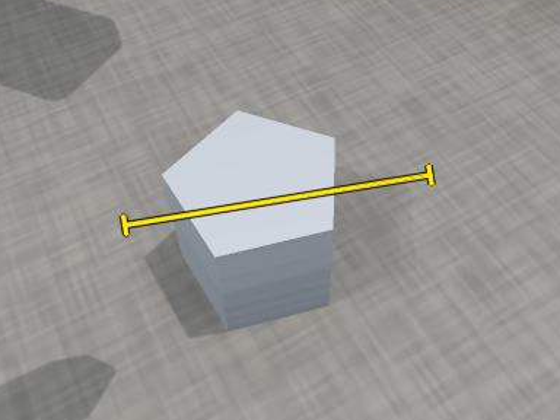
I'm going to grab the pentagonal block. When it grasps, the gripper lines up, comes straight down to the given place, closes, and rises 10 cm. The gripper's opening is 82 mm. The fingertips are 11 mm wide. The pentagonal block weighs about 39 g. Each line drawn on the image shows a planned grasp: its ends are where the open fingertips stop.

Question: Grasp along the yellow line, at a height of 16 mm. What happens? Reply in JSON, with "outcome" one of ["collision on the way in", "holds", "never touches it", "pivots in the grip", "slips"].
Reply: {"outcome": "holds"}
